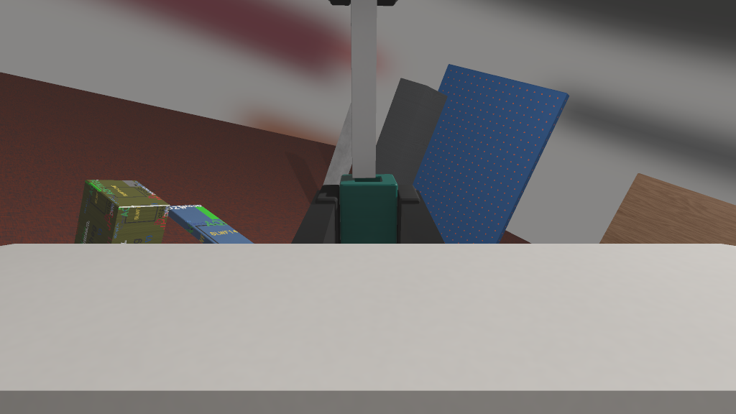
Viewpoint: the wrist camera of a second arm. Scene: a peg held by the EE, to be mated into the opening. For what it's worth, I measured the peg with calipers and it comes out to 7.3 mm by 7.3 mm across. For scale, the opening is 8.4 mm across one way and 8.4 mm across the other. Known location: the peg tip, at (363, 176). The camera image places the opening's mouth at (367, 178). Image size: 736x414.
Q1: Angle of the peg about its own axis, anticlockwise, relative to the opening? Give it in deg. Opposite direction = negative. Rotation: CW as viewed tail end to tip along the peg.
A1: 1.5
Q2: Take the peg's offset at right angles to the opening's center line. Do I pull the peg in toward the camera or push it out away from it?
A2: Pull it in toward the camera, 3.9 mm.
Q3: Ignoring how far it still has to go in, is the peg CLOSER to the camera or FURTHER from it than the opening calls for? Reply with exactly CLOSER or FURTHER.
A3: FURTHER
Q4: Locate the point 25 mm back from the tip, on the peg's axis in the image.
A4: (363, 96)
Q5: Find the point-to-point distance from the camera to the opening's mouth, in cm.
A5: 12.5 cm
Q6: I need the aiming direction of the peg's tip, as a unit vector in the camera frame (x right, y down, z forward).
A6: [0.00, 0.97, 0.26]
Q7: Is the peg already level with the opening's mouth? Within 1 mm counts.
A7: Yes
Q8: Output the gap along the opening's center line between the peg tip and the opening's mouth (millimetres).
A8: 0.2 mm
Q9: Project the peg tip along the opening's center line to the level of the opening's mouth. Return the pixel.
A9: (363, 176)
